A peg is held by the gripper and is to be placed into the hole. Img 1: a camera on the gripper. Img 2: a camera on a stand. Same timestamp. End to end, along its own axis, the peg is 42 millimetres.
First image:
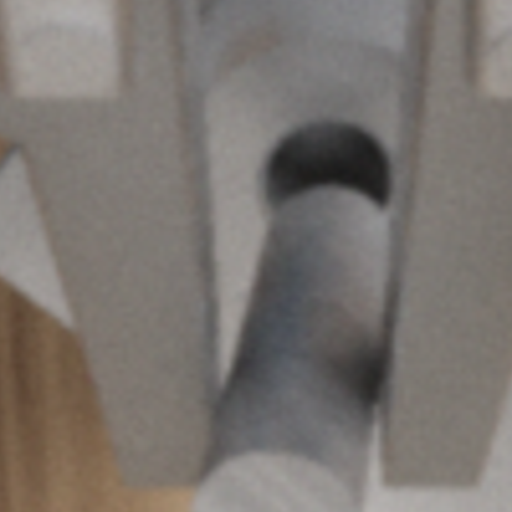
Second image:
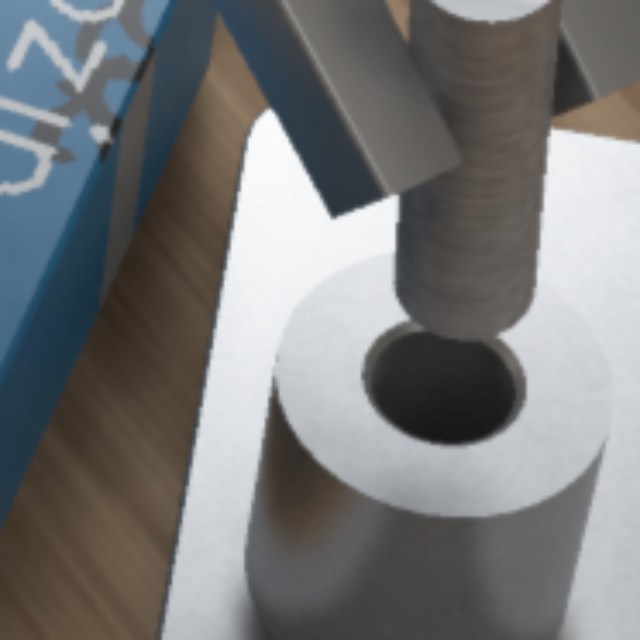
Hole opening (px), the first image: (328,185)
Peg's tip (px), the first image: (329,249)
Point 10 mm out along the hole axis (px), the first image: (329,232)
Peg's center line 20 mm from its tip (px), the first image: (307,363)
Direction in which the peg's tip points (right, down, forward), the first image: [0.12, -0.56, 0.82]
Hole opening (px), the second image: (444,380)
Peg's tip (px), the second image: (464,282)
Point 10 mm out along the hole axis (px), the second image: (459,306)
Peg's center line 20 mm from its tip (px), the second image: (475,135)
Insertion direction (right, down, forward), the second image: [0.06, 0.65, 0.75]
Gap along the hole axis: 13.3 mm
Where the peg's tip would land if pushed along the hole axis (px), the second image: (444,381)
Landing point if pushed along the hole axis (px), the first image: (328,186)
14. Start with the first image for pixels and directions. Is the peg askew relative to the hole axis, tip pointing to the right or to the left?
Right
